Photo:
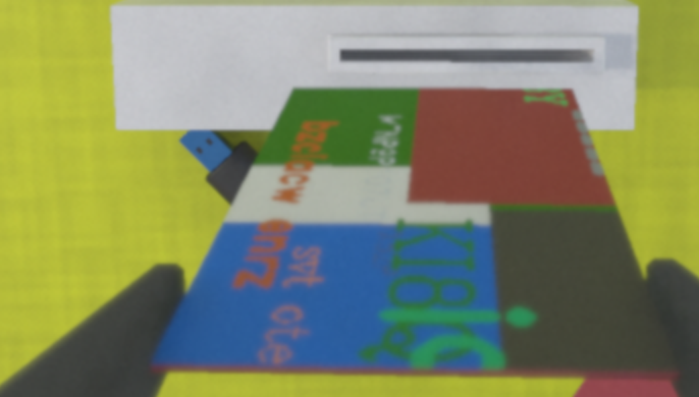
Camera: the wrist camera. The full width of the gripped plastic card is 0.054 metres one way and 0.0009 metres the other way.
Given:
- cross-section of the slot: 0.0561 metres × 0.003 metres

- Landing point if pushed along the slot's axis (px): x=430, y=64
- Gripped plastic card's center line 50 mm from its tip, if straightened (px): x=440, y=172
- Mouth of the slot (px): x=467, y=55
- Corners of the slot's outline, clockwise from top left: x=339, y=48, x=594, y=49, x=594, y=62, x=339, y=62
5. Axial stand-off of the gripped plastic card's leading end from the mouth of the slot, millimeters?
Unclear from nearly end-on: probably 19 to 40 mm. A look from the side would settle it.
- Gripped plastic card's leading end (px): x=432, y=89
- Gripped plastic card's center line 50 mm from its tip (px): x=423, y=209
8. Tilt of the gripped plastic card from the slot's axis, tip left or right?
Right
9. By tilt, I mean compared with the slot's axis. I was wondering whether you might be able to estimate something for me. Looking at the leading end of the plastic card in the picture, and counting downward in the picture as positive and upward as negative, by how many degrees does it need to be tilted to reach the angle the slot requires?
+6°
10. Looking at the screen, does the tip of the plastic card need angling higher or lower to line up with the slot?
Lower
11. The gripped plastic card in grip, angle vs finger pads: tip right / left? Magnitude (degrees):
Right, 3°
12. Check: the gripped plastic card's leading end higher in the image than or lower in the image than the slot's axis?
Lower
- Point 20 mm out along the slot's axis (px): x=473, y=75
